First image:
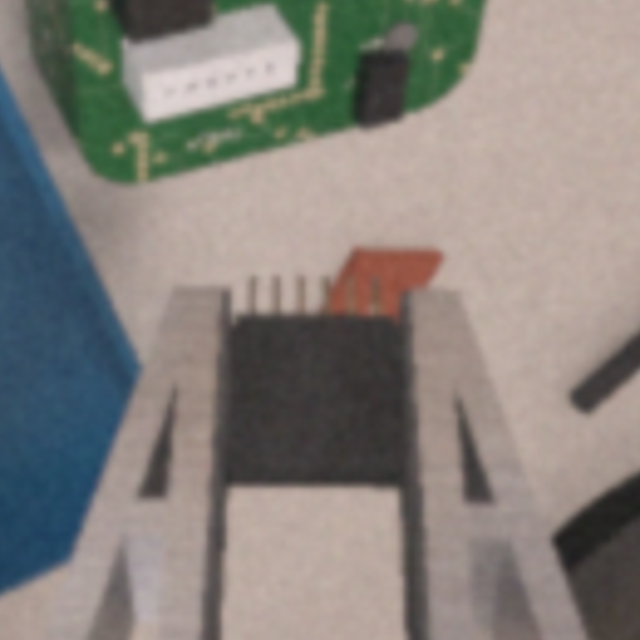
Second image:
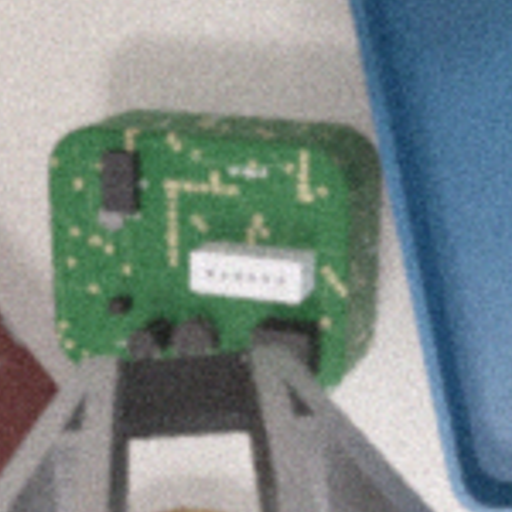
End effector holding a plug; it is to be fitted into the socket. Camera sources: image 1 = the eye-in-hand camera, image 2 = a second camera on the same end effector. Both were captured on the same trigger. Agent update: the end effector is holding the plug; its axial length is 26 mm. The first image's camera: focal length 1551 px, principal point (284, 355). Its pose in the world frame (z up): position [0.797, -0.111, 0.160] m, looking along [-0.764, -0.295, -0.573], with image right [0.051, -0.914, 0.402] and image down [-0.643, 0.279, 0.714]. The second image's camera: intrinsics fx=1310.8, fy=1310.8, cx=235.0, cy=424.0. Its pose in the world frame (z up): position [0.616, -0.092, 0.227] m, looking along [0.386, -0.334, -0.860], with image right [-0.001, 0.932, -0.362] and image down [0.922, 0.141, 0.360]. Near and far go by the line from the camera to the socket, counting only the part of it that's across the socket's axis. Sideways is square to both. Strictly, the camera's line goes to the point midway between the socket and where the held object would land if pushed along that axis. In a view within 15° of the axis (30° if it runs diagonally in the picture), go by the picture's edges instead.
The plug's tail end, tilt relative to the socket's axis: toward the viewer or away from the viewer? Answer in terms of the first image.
Toward
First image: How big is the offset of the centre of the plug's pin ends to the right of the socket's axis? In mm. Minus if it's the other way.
-2.6
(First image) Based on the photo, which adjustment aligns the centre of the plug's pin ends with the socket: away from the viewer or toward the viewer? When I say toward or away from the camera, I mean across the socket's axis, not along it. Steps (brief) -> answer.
The first image: leading end at (314, 278), socket at (221, 81)
The second image: leading end at (183, 350), socket at (244, 276)
Let g be the gap along the axis, d the offset away from the first image's camera, and s the offset to the right in the first image
s ≈ -2.6 mm
In the first image it looks 22.2 mm out along the axis: 0.71 g + 0.7 d + 0.01 s = 22.2
In the second image it looks 3.3 mm across the axis (down is positive): -0.97 d - 0.26 s = 3.3
Solving: g = 34.0 mm, d = -2.7 mm
Answer: Away
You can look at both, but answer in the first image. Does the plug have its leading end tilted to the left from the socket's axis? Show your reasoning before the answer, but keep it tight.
Leading end at (314, 278)
20 mm back along its center line: (314, 427)
If it were straight, that would be at (399, 419)
The difference has a component of 76.3 px to the left
At about 10.38 px/mm, that's 76.3 / 10.38 = 7.4 mm
Its tail end leans asin(7.4 / 20) = 22° that way, so its leading end points to the right
Answer: No
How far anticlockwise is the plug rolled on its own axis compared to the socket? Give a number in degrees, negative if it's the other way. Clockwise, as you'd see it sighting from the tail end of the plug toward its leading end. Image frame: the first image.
2
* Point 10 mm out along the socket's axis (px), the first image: (254, 134)
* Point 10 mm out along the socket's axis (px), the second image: (222, 293)
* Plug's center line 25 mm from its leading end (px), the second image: (187, 421)
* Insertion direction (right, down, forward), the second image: [0.36, -0.36, 0.86]
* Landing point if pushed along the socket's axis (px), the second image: (264, 287)
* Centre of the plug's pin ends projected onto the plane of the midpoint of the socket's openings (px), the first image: (194, 78)
